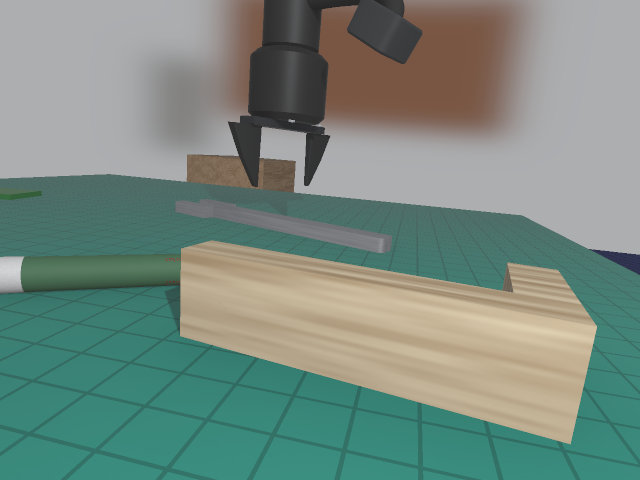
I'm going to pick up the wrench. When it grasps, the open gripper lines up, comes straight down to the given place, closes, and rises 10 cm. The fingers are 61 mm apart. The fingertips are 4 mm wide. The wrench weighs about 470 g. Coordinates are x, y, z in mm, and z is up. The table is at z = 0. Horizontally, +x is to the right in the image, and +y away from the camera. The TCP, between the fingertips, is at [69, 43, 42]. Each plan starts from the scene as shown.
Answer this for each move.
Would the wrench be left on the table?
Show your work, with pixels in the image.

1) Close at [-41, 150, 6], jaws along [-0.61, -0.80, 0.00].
Open fingertips: [165, 205] and [212, 203]
Their height above the table: 6 mm
Way in: clear.
Between the pads: nothing. They close 4 mm to the side of it.
Answer: Yes

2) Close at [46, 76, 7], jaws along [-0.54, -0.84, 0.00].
Open fingertips: [235, 222] and [278, 216]
Their height above the table: 7 mm
Way in: clear.
The fingers overlap it by 5 mm from their tips.
Width at the pads: 19 mm
Once gripped, the pads press on it head-on.
Weight: about 470 g
Center of mass: [265, 220], 2 mm horizontally from the middle of where it's gripped
The pads can hold that.
Answer: No

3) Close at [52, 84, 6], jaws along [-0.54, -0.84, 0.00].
Open fingertips: [243, 222] and [285, 216]
Their height above the table: 6 mm
Way in: clear.
The fingers overlap it by 5 mm from their tips.
Width at the pads: 19 mm
Once gripped, the pads press on it head-on.
Weight: about 470 g
Center of mass: [265, 220], 2 mm horizontally from the middle of where it's gripped
The pads can hold that.
Answer: No

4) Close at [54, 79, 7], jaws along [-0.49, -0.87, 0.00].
Open fingertips: [247, 223] and [286, 216]
Their height above the table: 7 mm
Way in: clear.
The fingers overlap it by 5 mm from their tips.
Width at the pads: 19 mm
Once gripped, the pads press on it about 5° from head-on.
Weight: about 470 g
Center of mass: [265, 220], 5 mm horizontally from the middle of where it's gripped
The pads can hold that.
Answer: No

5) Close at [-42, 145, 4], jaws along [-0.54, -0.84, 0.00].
Open fingertips: [163, 208] and [208, 204]
Their height above the table: 4 mm
Way in: clear.
Between the pads: nothing. They close 3 mm to the side of it.
Answer: Yes
